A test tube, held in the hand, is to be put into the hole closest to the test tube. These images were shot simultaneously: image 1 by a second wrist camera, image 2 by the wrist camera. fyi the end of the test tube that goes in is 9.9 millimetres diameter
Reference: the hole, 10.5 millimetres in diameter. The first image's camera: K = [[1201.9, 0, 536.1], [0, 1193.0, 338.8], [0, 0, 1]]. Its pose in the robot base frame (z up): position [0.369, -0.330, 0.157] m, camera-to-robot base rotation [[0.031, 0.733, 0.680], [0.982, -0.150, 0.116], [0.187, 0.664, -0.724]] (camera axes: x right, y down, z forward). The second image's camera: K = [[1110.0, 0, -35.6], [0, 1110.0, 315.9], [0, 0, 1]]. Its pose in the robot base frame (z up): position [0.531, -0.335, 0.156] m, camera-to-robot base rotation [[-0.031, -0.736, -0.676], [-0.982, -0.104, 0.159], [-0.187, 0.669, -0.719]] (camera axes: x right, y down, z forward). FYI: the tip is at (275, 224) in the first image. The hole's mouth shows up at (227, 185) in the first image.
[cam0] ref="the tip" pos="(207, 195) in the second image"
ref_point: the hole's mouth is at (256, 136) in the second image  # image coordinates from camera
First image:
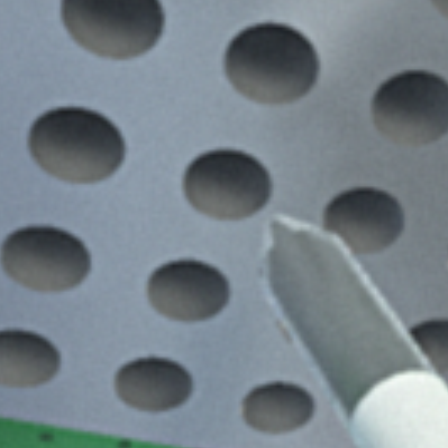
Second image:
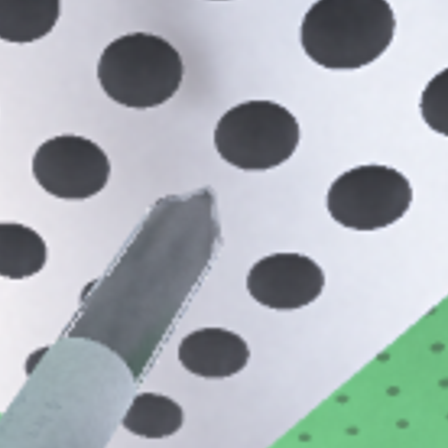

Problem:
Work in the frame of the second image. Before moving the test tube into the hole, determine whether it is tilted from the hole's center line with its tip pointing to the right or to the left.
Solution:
Right

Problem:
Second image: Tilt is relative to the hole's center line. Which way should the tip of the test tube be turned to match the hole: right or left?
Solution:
Left

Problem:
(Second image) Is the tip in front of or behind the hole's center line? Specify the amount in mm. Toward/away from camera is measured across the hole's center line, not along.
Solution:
1 mm behind

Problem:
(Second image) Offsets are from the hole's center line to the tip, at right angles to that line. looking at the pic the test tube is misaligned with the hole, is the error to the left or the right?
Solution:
to the left

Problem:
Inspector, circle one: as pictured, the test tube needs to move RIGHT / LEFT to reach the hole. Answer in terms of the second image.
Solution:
Right
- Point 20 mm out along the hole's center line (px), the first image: (227, 291)
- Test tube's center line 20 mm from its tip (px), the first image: (342, 326)
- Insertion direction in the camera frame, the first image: [-0.19, -0.66, 0.72]
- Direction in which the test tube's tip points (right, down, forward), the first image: [-0.48, -0.59, 0.65]
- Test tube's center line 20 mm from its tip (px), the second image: (143, 292)
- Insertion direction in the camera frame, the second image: [0.19, -0.67, 0.72]
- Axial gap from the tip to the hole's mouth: 11 mm
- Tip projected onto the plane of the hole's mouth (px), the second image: (209, 143)
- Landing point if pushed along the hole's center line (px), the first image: (272, 168)

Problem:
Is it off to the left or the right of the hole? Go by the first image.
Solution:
right

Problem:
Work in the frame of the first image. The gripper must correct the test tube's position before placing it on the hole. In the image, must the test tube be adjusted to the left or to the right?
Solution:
To the left

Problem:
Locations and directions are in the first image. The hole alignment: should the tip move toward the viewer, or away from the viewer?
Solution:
Away

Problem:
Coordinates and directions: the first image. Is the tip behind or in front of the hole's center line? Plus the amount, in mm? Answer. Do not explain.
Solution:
3 mm in front
